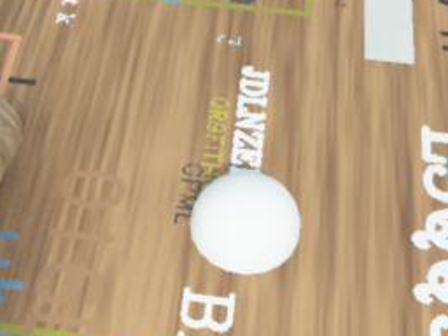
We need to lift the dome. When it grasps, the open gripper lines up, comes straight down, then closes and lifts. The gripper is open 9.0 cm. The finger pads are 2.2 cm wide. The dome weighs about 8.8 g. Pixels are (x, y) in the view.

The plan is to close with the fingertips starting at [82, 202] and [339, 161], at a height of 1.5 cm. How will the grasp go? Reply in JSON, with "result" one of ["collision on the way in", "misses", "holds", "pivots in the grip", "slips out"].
{"result": "slips out"}
